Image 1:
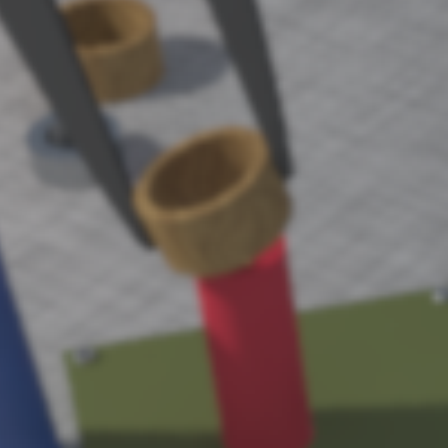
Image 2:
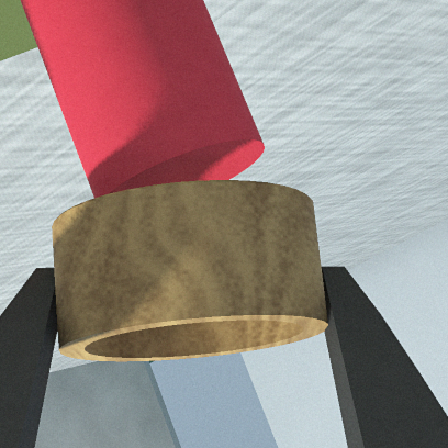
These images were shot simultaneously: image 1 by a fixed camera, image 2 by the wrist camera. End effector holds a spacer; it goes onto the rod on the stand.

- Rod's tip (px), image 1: x=238, y=246
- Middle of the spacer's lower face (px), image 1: x=228, y=230
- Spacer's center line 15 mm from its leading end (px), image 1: x=201, y=175
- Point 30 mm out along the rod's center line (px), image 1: x=219, y=128
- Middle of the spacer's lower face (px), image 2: x=183, y=217
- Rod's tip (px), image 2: x=182, y=179
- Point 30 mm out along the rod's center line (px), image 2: x=269, y=399
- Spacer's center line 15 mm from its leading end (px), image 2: x=193, y=333
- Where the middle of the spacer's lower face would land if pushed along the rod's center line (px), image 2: x=170, y=184
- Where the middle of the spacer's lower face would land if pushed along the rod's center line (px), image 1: x=231, y=248
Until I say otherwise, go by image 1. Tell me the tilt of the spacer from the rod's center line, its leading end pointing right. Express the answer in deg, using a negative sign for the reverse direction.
+16
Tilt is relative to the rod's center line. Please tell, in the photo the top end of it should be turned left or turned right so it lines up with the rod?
right
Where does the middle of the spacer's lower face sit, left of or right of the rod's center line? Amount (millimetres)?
Left, 2 mm
